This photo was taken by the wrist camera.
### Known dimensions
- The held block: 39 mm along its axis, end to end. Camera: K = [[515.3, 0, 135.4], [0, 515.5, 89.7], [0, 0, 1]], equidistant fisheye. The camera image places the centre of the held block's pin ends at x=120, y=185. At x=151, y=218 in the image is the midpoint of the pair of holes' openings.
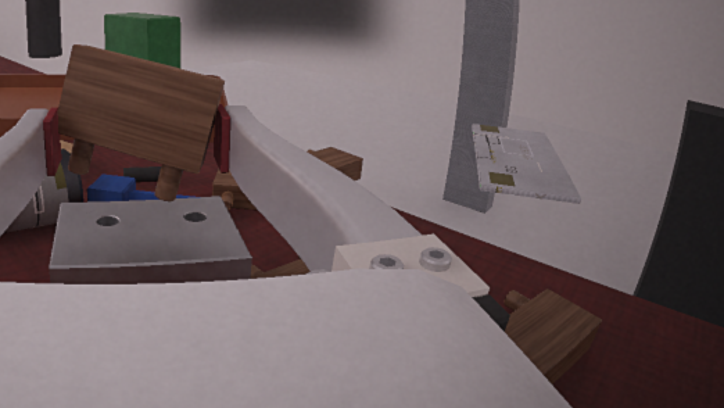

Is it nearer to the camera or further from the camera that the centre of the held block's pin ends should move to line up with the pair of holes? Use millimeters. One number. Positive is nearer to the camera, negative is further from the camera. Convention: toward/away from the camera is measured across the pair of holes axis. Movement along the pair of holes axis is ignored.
-3.7

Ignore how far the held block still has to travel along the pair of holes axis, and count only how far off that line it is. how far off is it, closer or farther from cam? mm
closer, 3.7 mm

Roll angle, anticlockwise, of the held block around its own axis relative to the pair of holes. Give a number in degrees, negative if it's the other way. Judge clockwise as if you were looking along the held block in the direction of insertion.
-18

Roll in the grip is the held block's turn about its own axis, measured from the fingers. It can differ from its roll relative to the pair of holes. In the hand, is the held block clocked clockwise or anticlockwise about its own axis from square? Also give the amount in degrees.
14° clockwise

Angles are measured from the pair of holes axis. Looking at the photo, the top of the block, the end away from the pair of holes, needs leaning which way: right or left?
left

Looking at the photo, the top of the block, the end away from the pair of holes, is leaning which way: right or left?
right

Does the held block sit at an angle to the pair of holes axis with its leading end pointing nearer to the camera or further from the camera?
Nearer

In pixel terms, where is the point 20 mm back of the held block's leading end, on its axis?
x=135, y=122

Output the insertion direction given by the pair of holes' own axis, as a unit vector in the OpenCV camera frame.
[0.02, 0.98, 0.22]

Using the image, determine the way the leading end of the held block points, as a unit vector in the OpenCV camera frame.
[-0.23, 0.97, 0.10]

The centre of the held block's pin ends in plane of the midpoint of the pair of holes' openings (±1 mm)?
No

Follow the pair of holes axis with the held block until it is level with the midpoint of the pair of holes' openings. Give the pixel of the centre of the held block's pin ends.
x=121, y=224

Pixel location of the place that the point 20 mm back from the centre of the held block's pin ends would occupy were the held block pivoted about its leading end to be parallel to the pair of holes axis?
x=118, y=122
